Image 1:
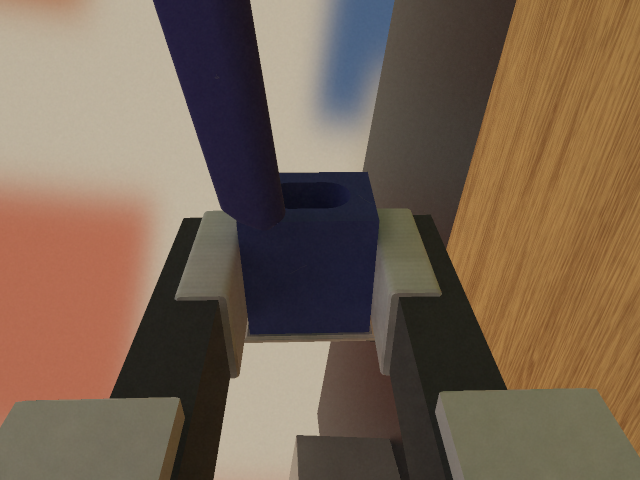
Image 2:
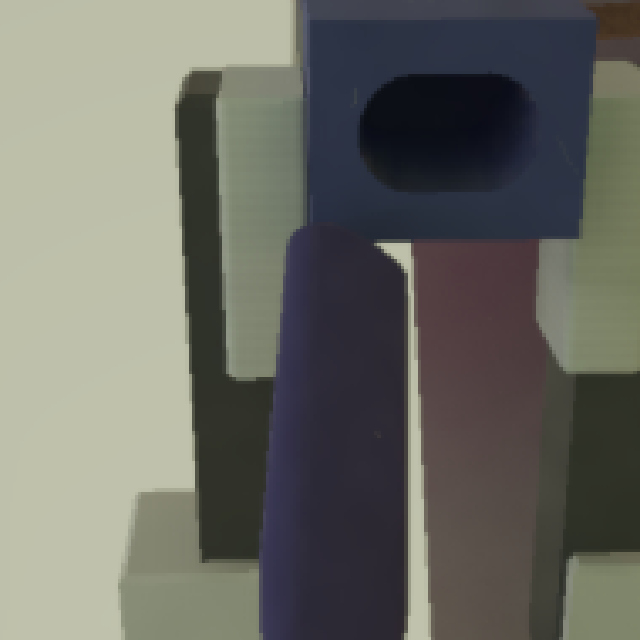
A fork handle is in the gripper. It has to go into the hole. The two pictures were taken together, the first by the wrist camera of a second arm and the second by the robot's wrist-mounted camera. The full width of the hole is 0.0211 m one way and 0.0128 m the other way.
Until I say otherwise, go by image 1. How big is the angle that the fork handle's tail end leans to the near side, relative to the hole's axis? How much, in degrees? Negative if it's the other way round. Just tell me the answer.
16
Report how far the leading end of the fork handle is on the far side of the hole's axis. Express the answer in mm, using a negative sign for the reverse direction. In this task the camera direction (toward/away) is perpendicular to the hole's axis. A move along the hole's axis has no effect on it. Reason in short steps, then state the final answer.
Image 1: leading end at (255, 219), hole at (307, 194)
Image 2: leading end at (348, 248), hole at (449, 134)
Let g be the gap along the axis, d the offset away from image 1's camera, and s the offset to the right in image 1
s ≈ -12.5 mm
In image 1 it looks -5.4 mm out along the axis: 0.87 g + 0.5 d + 0.03 s = -5.4
In image 2 it looks 5.5 mm out along the axis: 0.22 g - 0.89 d + 0.4 s = 5.5
Solving: g = 0.9 mm, d = -11.6 mm
Final answer: -11.6
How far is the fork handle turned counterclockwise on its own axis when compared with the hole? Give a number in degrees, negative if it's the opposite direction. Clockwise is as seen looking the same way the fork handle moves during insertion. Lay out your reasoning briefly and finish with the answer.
Across its leading end, its midline runs from (237, 213) to (273, 226)
Matched to the hole, that would run from (234, 221) to (275, 218)
So it's rolled about 28° clockwise
Final answer: -28
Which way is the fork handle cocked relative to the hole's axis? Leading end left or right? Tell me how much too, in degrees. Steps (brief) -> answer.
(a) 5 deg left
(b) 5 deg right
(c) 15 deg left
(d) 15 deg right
Leading end at (255, 219)
30 mm back along its center line: (226, 105)
If it were straight, that would be at (242, 83)
The difference has a component of 13.9 px left
At about 5.67 px/mm, that's 13.9 / 5.67 = 2.5 mm
Its tail end leans asin(2.5 / 30) = 5° that way, so its leading end points right
Final answer: b
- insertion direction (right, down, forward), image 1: [0.00, 0.81, 0.58]
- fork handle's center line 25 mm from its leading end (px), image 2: (343, 373)
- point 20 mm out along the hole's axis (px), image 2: (468, 175)
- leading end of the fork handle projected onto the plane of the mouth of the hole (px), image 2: (348, 246)
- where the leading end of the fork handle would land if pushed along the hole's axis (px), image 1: (255, 223)
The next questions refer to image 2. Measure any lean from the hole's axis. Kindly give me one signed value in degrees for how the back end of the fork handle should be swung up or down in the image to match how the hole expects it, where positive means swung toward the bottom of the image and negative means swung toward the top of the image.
-16°
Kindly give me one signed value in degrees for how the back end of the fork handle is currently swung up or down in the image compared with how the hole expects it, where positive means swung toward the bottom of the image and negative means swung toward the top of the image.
+16°
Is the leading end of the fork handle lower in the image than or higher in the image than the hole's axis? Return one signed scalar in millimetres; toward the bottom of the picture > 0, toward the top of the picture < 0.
12.4
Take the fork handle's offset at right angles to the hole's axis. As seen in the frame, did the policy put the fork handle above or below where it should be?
Below
